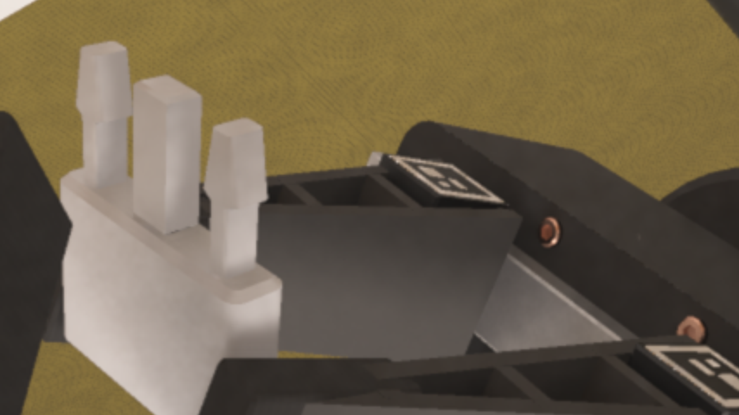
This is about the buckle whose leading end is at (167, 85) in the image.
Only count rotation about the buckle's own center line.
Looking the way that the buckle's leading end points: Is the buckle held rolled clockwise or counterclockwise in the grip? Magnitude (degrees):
clockwise, 9.9°
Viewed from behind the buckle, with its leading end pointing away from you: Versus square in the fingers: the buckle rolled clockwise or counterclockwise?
clockwise
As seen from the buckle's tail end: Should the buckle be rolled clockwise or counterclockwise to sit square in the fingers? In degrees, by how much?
counterclockwise, 9.9°
